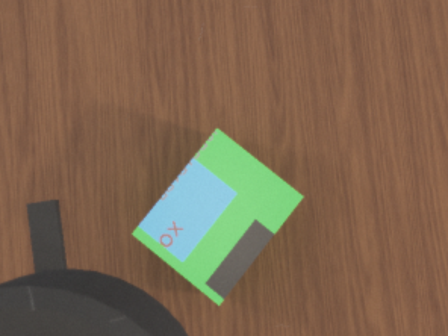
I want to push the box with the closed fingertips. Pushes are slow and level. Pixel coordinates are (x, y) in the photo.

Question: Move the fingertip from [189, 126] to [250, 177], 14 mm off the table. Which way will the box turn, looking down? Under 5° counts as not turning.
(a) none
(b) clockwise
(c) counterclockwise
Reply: b
